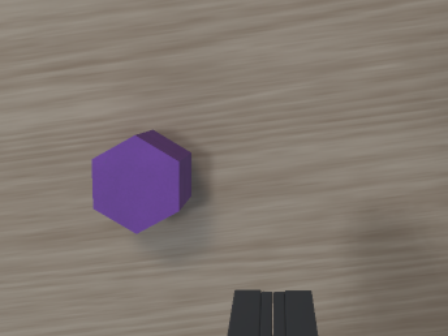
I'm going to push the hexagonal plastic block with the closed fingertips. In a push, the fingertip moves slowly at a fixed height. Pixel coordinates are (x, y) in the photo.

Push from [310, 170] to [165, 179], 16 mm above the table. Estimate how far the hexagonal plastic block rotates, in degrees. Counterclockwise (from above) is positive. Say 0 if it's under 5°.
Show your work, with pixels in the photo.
In the photo, it goes mostly left.
The center of mass is at [145, 179].
The push's line passes through the center of mass.
Pushing left, through the center of mass, slides it with almost no turn.
Answer: 0
